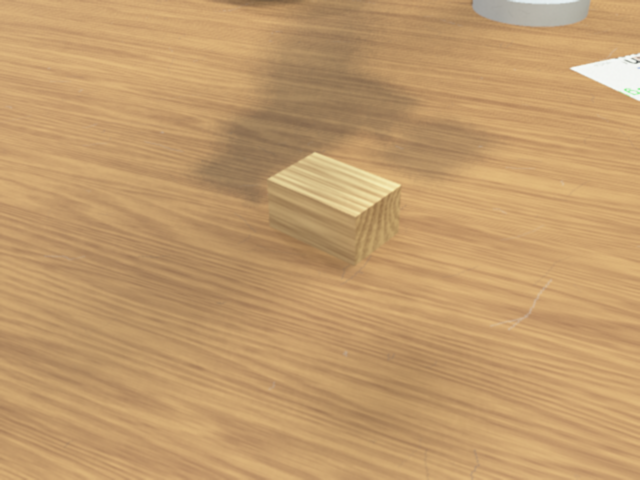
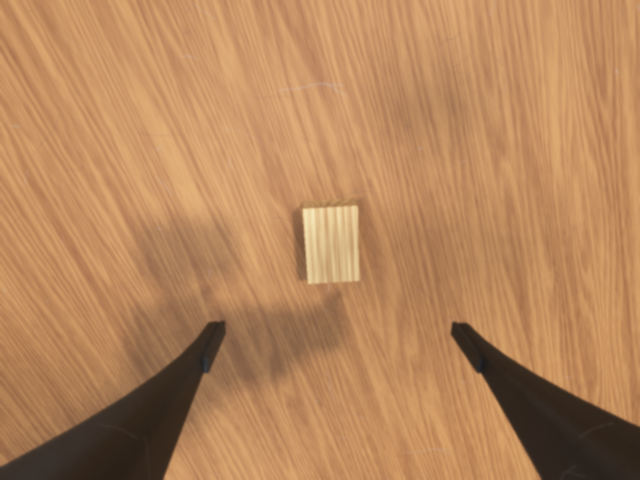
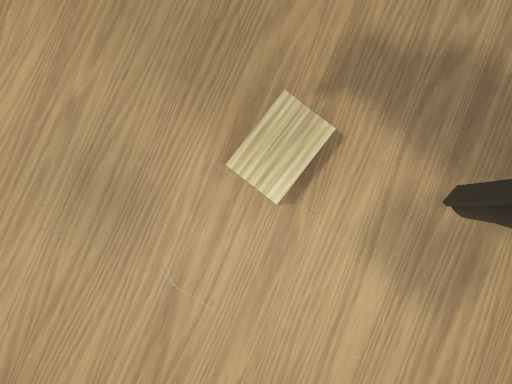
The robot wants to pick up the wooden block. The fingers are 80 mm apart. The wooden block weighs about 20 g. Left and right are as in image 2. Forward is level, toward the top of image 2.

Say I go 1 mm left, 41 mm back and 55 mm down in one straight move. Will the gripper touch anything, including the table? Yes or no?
No
